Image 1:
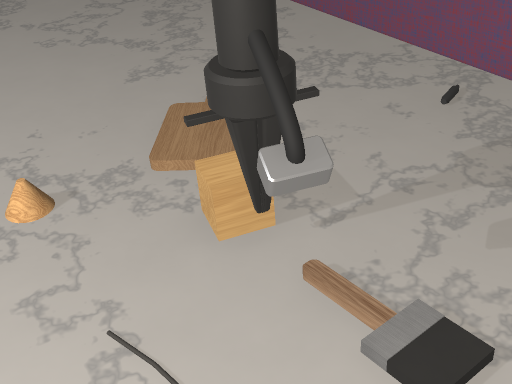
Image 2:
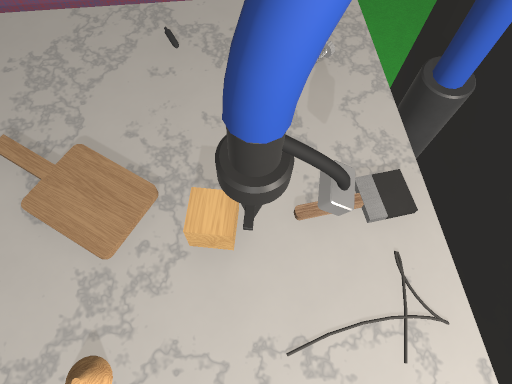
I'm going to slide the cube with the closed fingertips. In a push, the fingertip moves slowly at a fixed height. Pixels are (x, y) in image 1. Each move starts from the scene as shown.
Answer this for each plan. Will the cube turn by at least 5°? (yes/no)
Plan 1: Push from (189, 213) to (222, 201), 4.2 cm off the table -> yes
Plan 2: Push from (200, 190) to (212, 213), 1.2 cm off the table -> yes
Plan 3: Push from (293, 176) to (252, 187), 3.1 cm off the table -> no
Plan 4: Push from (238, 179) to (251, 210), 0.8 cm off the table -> yes
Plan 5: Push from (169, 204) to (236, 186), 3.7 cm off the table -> no
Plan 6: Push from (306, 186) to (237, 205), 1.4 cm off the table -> no
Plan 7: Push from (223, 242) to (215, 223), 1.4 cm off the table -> yes
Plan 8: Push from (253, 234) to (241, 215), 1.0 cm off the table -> no
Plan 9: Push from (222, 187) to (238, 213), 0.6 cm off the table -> no
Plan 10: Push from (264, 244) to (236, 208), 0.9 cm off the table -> no
